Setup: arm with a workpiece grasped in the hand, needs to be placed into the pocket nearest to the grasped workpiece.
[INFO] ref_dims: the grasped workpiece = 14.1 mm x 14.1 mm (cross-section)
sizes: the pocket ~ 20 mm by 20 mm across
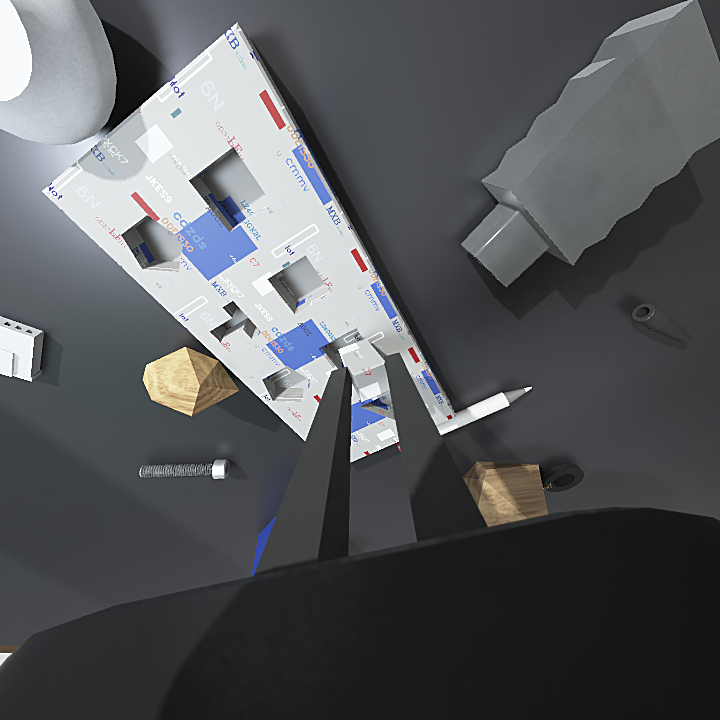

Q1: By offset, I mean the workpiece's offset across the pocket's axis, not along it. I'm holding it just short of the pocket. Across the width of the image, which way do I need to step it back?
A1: To the left.

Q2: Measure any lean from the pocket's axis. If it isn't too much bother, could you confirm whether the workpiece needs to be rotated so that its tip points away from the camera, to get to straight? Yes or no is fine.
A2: No

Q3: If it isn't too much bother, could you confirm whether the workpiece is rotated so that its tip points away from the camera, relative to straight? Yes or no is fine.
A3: Yes

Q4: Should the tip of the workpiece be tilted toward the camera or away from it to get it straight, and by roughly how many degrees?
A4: Toward the camera, 10°

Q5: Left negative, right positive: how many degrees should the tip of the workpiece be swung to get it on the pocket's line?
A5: 11°

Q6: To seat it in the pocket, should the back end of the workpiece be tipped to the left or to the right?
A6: left

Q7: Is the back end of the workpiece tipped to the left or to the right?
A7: right

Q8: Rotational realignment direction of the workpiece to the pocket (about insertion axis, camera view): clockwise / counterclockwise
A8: counterclockwise

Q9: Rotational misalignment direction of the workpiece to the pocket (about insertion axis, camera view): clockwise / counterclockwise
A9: clockwise

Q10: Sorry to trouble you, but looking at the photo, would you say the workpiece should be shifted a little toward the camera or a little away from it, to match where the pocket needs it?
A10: away

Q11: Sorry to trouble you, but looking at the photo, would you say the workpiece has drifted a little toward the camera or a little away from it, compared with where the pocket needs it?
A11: toward

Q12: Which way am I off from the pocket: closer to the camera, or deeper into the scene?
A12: Closer to the camera.
